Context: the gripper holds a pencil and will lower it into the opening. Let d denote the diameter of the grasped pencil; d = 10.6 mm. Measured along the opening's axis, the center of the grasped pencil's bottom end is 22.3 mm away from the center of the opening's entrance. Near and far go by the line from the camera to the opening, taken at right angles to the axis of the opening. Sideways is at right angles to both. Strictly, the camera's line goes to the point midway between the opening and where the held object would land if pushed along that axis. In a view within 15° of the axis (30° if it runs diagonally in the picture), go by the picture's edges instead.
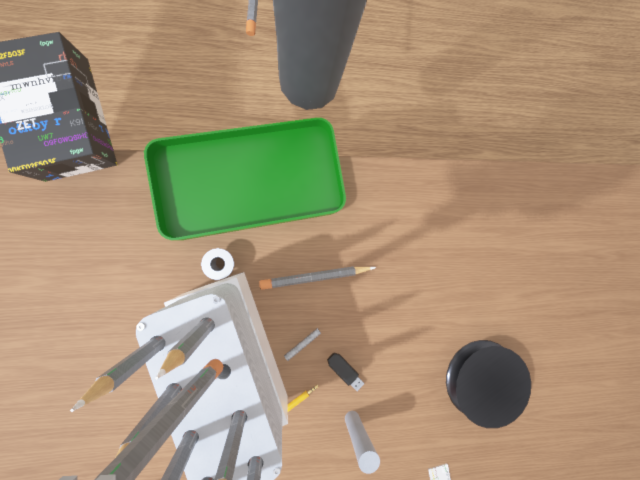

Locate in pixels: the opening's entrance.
(223, 371)
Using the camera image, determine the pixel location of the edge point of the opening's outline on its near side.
(226, 364)
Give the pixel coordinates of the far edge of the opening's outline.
(219, 379)
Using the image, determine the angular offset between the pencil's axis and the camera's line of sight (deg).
27.0°
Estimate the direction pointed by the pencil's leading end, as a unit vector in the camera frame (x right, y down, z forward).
[0.00, 0.02, 1.00]
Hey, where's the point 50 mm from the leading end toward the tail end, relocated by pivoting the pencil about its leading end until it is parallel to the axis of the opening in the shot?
(195, 403)
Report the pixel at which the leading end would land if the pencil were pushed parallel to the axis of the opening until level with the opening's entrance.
(222, 354)
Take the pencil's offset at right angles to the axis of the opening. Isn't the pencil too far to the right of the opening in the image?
No
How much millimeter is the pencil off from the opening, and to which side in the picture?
6.3 mm to the left
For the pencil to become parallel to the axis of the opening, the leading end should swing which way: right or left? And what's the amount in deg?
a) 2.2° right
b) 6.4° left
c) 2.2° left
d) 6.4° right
b
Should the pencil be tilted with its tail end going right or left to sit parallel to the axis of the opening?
Right
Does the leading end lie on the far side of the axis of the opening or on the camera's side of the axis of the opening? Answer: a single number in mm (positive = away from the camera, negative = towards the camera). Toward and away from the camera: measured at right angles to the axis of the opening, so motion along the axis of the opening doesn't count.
-10.8
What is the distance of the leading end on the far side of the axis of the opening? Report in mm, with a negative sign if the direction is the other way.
-10.8
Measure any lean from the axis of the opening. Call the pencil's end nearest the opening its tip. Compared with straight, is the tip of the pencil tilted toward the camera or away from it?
The tip is tilted 3.5° toward the camera.
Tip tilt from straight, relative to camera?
3.5° toward the camera.
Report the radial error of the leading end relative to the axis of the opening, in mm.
12.4 mm
